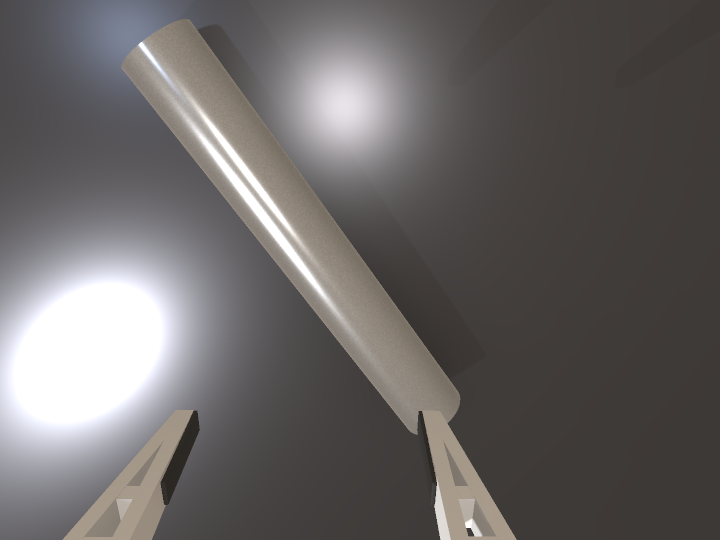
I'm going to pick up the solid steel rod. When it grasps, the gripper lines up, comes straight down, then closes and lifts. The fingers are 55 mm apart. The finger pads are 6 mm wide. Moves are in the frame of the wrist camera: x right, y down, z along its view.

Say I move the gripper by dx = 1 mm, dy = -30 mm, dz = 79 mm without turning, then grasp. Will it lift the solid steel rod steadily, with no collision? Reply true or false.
false
